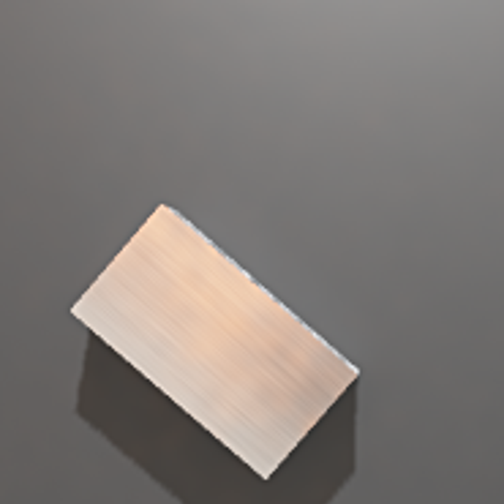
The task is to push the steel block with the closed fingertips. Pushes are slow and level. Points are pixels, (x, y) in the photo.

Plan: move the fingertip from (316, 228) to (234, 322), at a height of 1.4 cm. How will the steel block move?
It slides along with almost no turn.
